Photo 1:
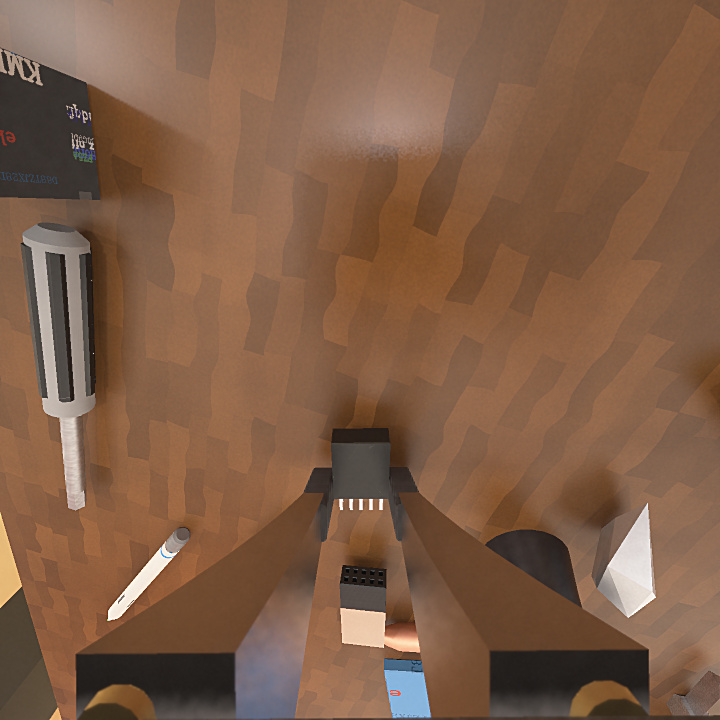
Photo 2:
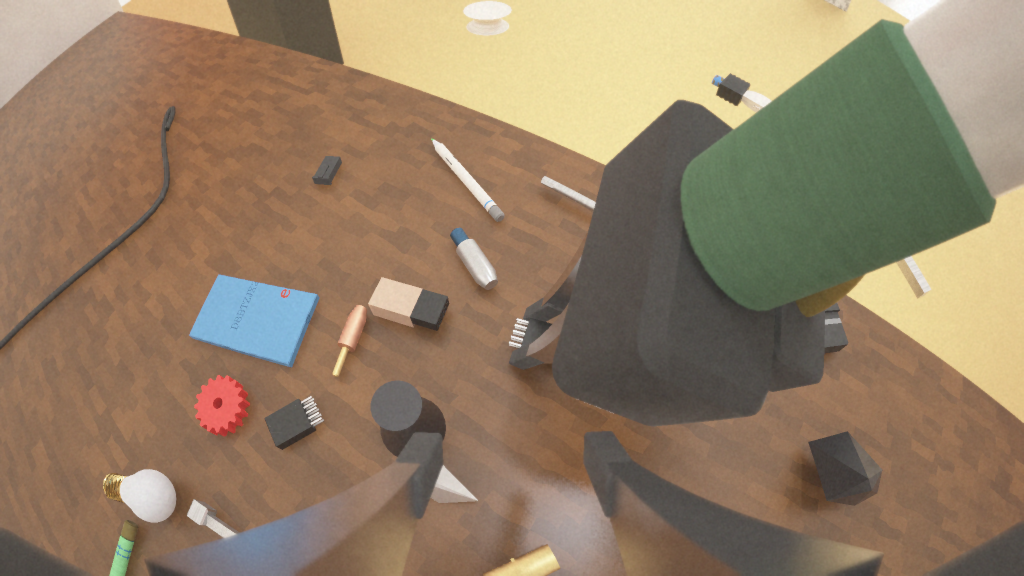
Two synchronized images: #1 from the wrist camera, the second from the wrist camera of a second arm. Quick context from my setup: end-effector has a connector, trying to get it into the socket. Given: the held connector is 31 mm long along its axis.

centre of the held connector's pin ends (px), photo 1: x=361, y=504
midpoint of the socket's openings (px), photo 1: x=363, y=576
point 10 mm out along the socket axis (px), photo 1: x=363, y=560
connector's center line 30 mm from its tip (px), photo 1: x=360, y=436
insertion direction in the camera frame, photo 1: [0.01, 0.91, 0.42]
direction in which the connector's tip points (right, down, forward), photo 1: [0.01, 0.91, 0.42]
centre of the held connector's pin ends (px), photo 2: x=513, y=332
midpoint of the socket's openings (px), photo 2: x=443, y=313
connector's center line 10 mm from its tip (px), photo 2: x=530, y=337
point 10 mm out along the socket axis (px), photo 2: x=459, y=318
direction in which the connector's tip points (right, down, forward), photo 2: [-0.96, -0.26, 0.14]
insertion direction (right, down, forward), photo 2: [-0.96, -0.26, 0.14]
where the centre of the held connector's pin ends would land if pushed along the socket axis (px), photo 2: x=443, y=312
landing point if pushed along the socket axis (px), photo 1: x=361, y=577

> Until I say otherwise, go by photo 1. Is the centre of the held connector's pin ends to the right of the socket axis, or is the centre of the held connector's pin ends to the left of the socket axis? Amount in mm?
left, 0.8 mm

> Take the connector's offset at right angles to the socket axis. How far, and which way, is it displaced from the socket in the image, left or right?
0.8 mm left

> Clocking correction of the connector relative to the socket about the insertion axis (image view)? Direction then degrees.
CW 6 deg

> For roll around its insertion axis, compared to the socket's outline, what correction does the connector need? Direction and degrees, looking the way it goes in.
Clockwise 6°

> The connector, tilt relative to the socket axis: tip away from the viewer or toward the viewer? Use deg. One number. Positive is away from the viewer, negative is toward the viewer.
0

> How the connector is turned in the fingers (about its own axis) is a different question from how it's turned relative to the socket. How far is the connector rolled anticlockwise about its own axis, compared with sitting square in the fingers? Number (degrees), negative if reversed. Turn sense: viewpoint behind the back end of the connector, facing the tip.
0
